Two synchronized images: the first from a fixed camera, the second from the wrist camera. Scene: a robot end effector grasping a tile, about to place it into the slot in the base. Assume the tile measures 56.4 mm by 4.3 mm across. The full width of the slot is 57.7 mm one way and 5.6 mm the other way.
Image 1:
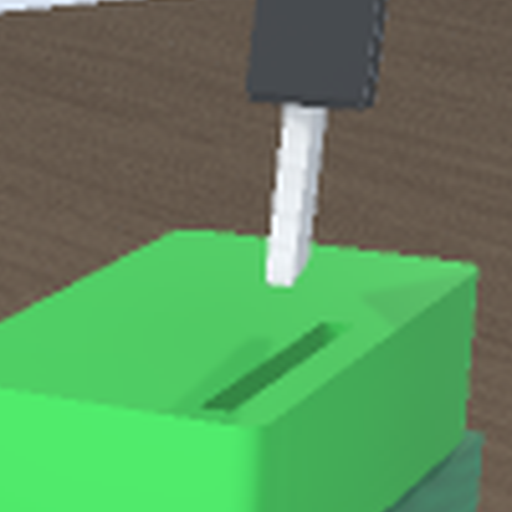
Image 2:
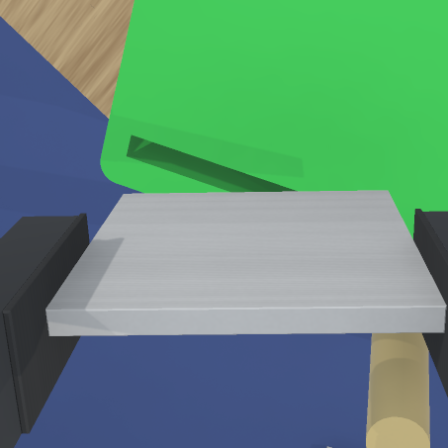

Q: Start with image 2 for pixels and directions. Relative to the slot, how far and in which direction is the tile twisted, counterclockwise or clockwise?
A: It's twisted 17° counterclockwise.
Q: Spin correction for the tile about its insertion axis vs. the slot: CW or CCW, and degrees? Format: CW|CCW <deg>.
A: CW 17
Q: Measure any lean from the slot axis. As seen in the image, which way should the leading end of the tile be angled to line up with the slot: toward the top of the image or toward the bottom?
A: bottom
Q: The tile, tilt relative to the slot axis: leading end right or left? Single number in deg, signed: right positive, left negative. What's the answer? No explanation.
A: -10
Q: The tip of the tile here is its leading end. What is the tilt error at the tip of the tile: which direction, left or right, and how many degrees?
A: Left, 10°
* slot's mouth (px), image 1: (280, 364)
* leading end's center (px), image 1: (287, 272)
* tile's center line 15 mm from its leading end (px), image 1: (298, 182)
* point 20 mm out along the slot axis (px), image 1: (287, 248)
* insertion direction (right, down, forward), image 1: [0.00, 0.93, 0.36]
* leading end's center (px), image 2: (255, 201)
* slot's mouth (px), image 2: (241, 183)
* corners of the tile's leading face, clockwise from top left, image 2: (123, 193), (387, 189), (387, 208), (125, 212)
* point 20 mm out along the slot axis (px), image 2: (219, 207)
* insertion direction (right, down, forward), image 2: [0.20, -0.27, 0.94]
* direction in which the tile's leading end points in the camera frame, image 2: [0.01, -0.32, 0.95]
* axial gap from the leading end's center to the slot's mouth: 14.2 mm
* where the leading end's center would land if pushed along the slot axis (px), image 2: (268, 184)
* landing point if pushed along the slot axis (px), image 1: (282, 353)
